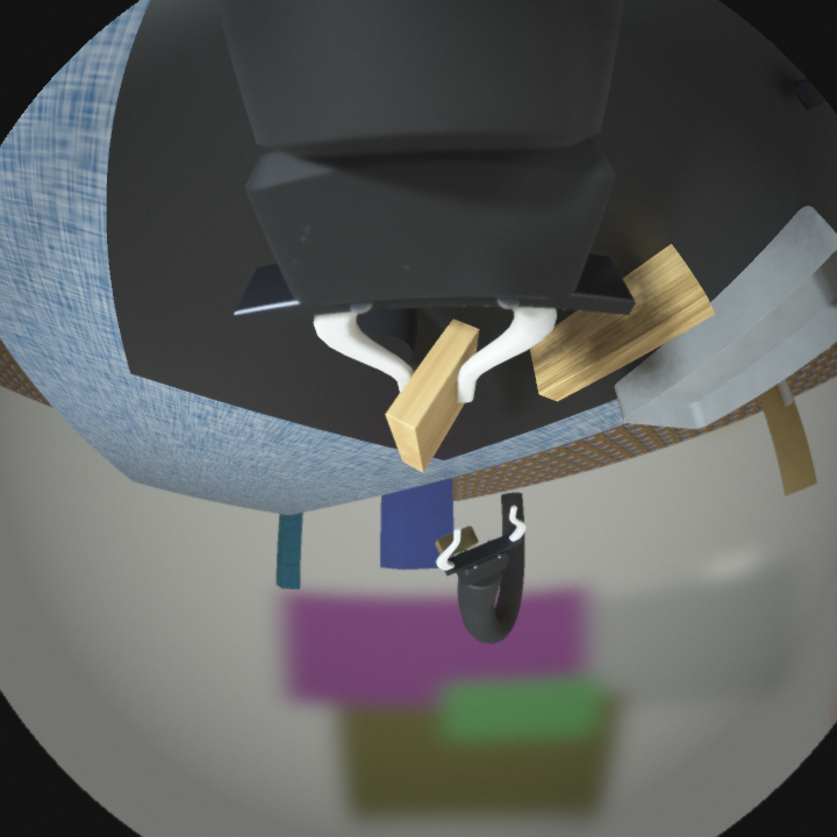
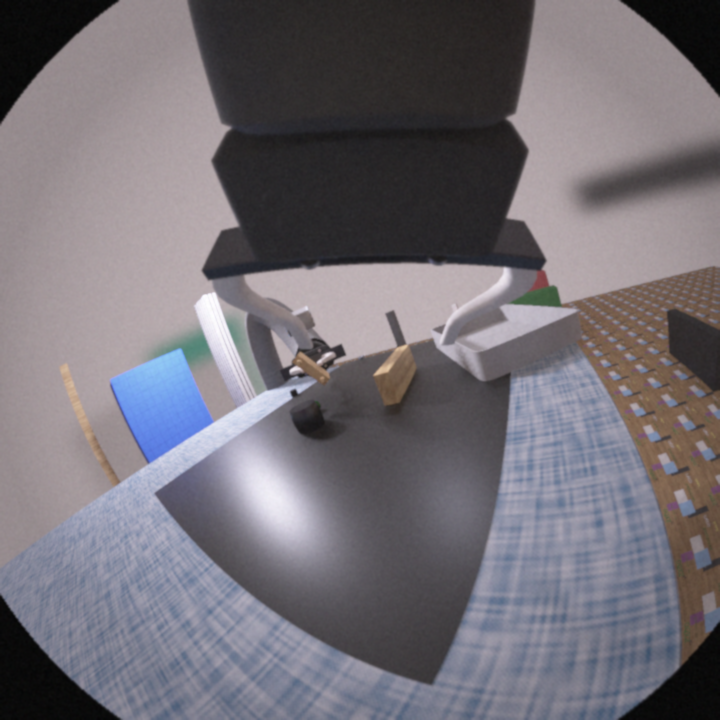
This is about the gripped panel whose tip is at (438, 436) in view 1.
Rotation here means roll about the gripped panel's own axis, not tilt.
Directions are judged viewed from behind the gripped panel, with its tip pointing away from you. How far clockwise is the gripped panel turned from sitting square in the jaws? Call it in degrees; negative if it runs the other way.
30
